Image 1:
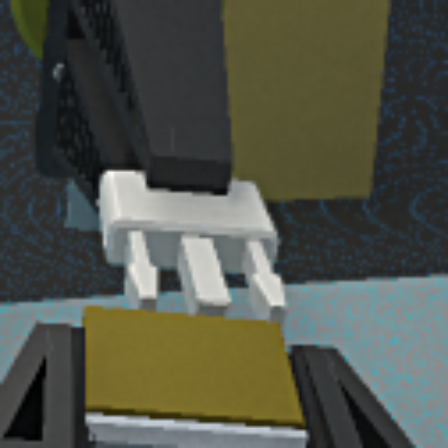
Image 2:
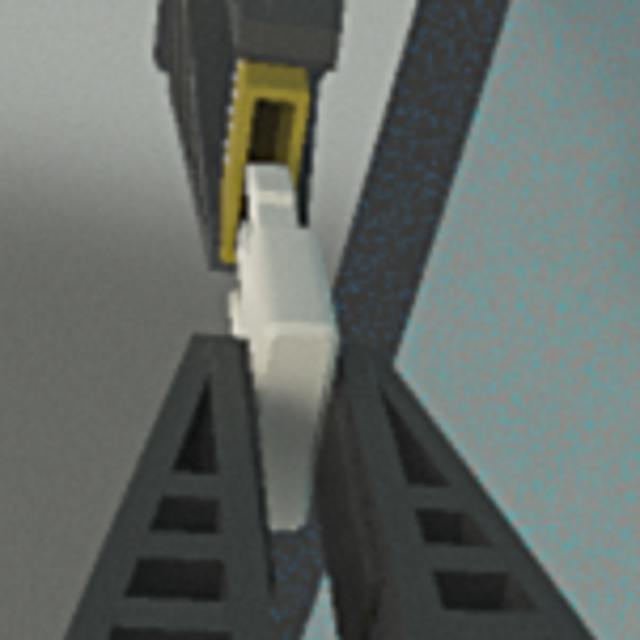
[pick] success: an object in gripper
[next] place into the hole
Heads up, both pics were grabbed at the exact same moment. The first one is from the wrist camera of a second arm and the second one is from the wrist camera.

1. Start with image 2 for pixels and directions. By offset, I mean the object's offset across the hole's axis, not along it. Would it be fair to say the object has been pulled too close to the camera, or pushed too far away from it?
pushed
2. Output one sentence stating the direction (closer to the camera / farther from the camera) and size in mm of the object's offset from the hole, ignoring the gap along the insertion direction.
The object is 5.2 mm farther from the camera.
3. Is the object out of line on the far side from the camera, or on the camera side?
On the far side from the camera, 5.2 mm.
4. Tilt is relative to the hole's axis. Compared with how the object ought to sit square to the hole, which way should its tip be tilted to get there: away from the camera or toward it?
Toward it
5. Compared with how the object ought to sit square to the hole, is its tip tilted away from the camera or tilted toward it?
Away from the camera
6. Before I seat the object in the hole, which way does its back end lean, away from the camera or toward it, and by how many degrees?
Toward the camera, by 2 degrees.
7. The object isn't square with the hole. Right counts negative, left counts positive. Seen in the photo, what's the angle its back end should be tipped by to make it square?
3°
